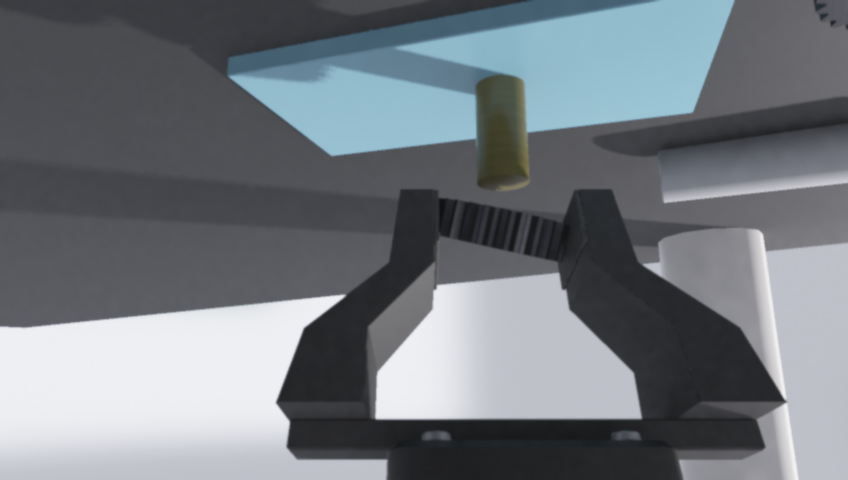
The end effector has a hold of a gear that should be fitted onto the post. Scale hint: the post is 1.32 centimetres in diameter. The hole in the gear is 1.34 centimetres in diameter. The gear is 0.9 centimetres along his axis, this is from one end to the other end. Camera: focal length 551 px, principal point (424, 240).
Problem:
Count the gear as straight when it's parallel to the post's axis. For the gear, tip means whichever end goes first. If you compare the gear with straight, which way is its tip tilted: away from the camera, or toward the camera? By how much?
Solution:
Toward the camera, 12 degrees

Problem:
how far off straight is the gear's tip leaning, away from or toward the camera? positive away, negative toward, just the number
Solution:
-12°

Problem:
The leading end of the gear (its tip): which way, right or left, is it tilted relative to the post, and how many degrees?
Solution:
Right, 14°
